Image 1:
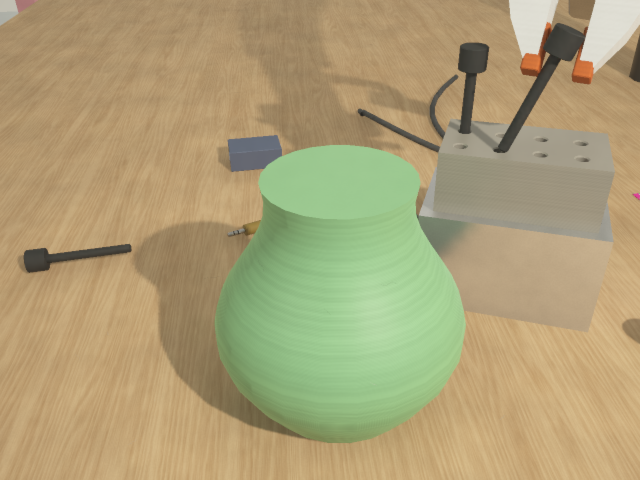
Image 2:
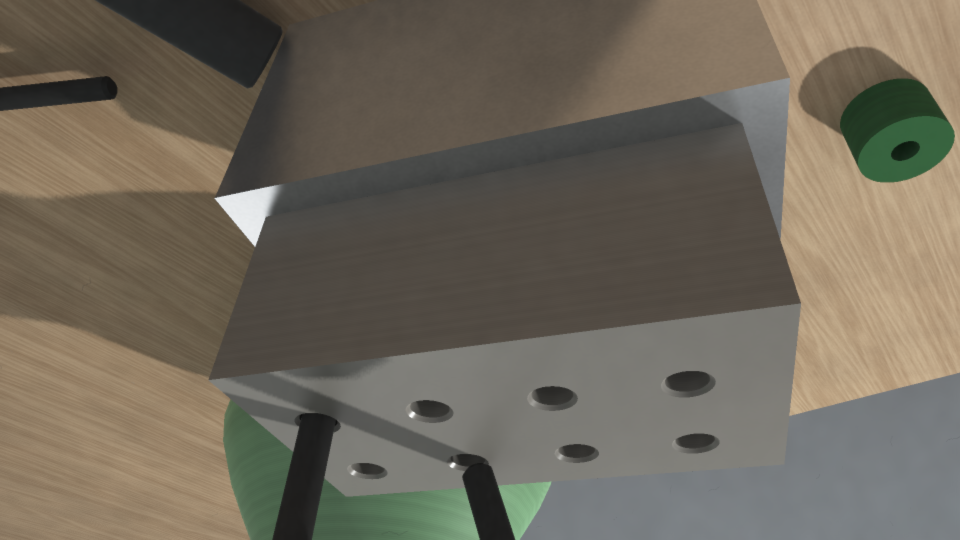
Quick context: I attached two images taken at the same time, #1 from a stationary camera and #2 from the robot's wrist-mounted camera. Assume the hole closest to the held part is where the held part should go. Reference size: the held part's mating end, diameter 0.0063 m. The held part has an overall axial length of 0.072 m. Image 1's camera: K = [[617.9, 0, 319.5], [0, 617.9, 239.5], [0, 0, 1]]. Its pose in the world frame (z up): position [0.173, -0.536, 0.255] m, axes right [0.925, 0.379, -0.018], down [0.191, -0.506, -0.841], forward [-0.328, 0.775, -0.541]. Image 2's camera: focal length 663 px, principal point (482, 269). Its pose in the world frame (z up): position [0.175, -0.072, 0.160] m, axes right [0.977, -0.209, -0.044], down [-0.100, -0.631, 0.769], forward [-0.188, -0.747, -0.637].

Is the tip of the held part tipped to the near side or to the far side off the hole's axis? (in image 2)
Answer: Far side
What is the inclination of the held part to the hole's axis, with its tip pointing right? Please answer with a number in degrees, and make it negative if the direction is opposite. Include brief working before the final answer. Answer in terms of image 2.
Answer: Tip at (476, 469)
10 mm back along its center line: (489, 514)
If it were straight, that would be at (473, 519)
The difference has a component of 15.8 px right
At about 5.2 px/mm, that's 15.8 / 5.2 = 3.0 mm
Its rear end leans asin(3.0 / 10) = 17° that way, so its tip points left
=> -17
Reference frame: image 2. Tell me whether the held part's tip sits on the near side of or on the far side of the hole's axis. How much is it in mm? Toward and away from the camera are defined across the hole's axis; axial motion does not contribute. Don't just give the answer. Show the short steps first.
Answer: Image 2: tip at (476, 469), hole at (467, 462)
Image 1: tip at (502, 149), hole at (499, 150)
Let g be the gap along the axis, d the offset away from image 2's camera, and s the offset to the right in image 2
s ≈ 1.8 mm
In image 2 it looks 1.2 mm out along the axis: 0.92 g + 0.4 d = 1.2
In image 1 it looks 0.2 mm out along the axis: 0.92 g - 0.38 d - 0.13 s = 0.2
Solving: g = 0.9 mm, d = 1.0 mm
=> Far side, 1.0 mm
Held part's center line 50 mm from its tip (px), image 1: (548, 69)
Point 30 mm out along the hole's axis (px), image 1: (507, 99)
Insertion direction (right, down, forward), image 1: [0.02, 0.84, 0.54]
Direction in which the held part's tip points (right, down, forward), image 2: [-0.27, -0.64, 0.72]
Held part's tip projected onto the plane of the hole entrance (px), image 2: (476, 465)
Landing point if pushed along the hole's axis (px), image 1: (502, 151)
